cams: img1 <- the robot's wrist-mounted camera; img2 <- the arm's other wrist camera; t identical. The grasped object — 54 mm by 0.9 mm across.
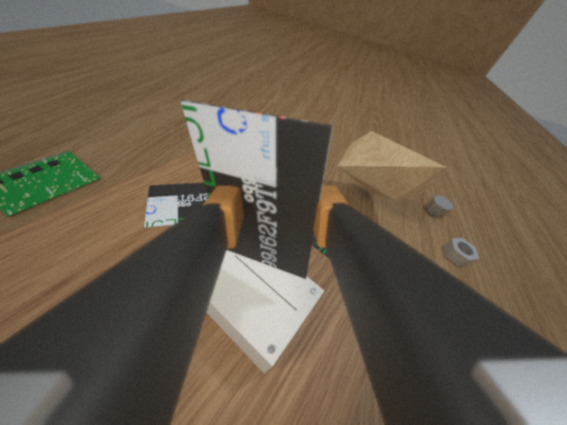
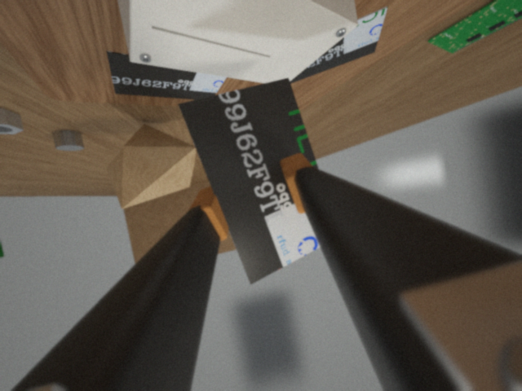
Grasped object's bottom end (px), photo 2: (237, 89)
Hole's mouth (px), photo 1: (264, 281)
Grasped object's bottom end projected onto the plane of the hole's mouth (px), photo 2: (229, 46)
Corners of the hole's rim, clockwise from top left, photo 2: (155, 26), (269, 55), (267, 57), (154, 29)
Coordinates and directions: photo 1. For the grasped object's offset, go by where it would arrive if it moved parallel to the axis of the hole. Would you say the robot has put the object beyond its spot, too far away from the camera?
Yes
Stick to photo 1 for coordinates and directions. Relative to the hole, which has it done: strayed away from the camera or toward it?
away
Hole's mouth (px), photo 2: (220, 44)
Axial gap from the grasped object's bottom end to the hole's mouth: 19 mm
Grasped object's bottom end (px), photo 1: (262, 263)
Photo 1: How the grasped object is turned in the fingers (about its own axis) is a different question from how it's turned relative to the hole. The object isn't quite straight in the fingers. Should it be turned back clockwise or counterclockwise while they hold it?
It should be turned back counterclockwise, 23 degrees.
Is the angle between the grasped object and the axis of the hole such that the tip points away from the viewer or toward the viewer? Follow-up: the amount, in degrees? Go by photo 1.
Toward, 4°
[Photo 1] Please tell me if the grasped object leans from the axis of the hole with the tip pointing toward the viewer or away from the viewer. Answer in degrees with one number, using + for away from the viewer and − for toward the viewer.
-4
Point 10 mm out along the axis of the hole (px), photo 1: (265, 274)
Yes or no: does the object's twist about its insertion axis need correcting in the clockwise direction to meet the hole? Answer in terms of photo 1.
Yes
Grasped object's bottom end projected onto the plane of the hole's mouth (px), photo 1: (259, 277)
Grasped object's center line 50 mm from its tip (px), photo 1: (256, 198)
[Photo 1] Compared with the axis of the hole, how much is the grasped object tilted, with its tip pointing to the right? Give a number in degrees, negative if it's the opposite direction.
10
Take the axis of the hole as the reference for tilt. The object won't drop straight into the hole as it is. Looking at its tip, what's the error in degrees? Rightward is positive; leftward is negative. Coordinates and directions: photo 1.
+10°
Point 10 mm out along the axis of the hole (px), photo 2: (225, 67)
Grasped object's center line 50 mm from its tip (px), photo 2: (274, 192)
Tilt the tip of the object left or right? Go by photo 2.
Right
